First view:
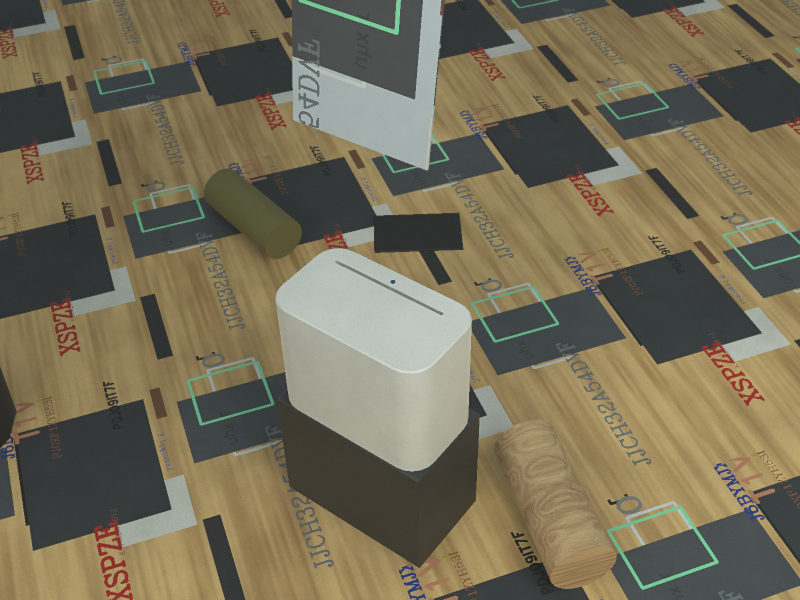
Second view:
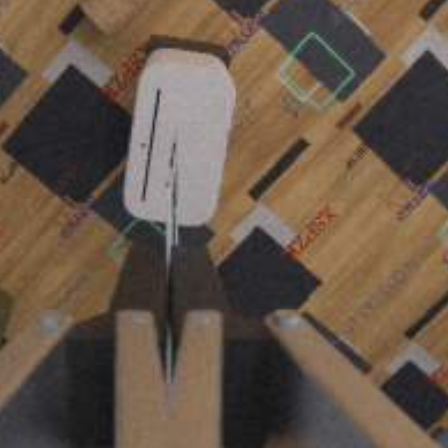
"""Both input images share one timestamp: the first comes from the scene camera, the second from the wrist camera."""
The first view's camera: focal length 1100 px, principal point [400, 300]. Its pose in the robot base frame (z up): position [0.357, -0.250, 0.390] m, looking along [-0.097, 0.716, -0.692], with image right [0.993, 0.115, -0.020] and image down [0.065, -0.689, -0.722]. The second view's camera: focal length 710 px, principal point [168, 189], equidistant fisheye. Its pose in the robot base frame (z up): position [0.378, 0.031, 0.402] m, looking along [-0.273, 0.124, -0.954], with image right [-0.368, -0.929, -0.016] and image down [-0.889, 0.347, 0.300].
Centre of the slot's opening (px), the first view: [387, 287]
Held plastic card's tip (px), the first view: [359, 144]
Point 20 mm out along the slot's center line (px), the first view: [386, 249]
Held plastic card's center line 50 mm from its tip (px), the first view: [364, 17]
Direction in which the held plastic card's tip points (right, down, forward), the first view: [-0.06, 0.71, 0.70]
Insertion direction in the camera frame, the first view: [0.02, 0.72, 0.69]
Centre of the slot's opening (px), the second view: [150, 146]
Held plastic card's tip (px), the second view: [176, 205]
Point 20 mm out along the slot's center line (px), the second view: [148, 157]
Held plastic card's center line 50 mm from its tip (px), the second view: [172, 248]
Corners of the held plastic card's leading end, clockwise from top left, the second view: [175, 134], [178, 134], [177, 273], [175, 273]
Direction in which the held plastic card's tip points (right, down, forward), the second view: [0.04, -0.23, 0.97]
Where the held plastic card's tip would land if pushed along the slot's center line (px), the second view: [177, 151]
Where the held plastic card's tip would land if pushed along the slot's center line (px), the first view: [368, 304]

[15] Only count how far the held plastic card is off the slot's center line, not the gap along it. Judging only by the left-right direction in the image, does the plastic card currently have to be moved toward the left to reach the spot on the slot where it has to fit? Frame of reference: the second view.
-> Yes

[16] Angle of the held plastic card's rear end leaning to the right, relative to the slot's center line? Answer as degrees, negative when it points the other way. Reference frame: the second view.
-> -1

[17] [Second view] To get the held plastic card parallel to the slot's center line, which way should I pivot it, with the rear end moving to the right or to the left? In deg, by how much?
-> Right, 1 degree

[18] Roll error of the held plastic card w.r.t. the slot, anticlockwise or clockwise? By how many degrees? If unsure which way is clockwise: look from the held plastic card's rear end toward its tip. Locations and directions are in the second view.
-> Anticlockwise, 8 degrees

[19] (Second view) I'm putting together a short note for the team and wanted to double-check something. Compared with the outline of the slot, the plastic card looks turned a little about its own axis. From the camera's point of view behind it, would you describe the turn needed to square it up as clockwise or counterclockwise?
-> Clockwise

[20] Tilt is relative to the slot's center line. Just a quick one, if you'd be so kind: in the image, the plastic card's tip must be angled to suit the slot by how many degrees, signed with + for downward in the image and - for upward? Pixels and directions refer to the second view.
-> -4°

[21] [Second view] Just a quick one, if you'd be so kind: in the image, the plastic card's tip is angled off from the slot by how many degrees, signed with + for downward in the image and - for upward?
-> +4°

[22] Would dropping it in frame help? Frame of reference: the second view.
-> No

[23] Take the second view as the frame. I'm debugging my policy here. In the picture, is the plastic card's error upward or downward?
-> Downward
